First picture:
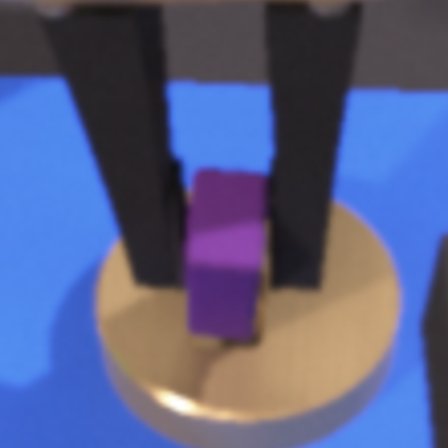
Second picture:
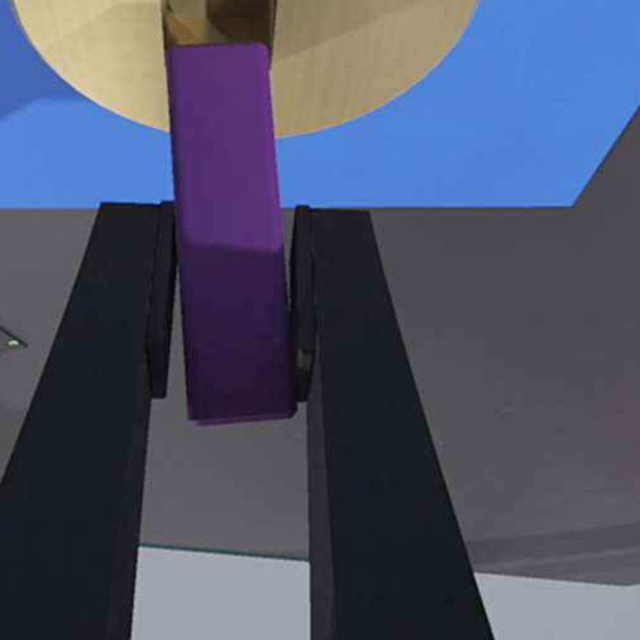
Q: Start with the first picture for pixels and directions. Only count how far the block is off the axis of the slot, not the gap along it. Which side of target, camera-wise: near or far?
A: Near.

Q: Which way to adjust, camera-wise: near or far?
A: Far.

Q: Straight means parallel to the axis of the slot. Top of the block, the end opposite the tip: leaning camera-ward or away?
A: Camera-ward

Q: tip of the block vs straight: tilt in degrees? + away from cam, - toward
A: +21°

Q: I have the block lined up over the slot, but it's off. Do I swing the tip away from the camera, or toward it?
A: Toward the camera.
